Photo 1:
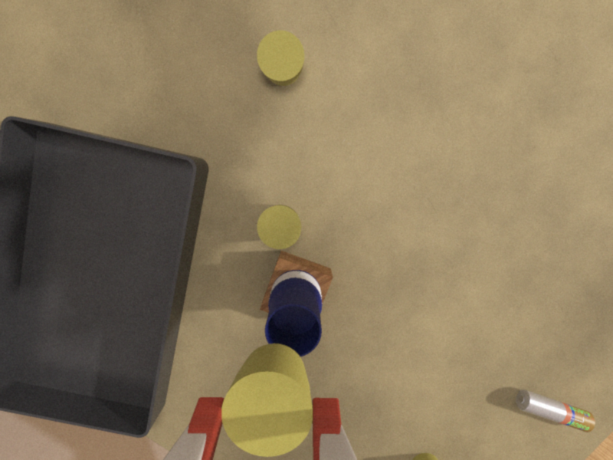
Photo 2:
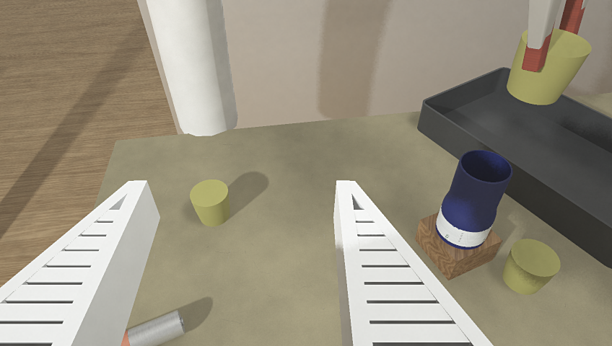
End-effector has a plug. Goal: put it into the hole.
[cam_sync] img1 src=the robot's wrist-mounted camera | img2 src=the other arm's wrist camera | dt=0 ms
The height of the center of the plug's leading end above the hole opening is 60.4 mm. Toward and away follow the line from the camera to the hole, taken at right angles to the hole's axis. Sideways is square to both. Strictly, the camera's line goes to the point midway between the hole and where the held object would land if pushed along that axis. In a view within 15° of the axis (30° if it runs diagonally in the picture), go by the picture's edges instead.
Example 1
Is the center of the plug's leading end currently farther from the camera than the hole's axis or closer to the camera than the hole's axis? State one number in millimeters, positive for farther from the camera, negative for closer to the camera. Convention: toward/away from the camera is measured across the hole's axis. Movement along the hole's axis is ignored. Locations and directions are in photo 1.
-6.2
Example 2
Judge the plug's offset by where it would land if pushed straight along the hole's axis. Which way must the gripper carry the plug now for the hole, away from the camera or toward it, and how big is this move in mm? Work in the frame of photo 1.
Away from the camera, 6.2 mm.
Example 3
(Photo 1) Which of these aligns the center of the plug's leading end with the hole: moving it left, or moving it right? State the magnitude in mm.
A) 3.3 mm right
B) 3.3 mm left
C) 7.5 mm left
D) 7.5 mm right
D
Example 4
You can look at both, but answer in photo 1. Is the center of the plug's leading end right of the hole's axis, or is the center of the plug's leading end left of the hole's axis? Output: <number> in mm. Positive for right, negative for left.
-7.5
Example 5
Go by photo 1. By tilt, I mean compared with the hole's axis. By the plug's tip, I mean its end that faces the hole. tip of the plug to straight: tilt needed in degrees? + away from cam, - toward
-2°
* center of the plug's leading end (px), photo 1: [274, 373]
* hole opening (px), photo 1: [293, 331]
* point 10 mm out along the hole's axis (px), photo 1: [292, 338]
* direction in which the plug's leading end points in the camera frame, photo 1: [0.00, -0.12, 0.99]
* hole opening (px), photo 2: [485, 165]
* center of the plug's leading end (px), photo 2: [532, 91]
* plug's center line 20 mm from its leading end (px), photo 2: [546, 60]
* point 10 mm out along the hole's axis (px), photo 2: [490, 154]
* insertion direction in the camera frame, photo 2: [0.03, 0.72, 0.69]
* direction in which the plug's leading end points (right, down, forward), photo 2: [0.00, 0.70, 0.71]
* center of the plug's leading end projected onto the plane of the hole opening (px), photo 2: [499, 165]
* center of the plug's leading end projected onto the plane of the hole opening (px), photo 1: [282, 320]
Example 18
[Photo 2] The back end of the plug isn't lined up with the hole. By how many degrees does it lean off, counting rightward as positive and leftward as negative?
+2°
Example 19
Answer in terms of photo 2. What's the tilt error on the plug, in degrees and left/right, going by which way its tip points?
2° left
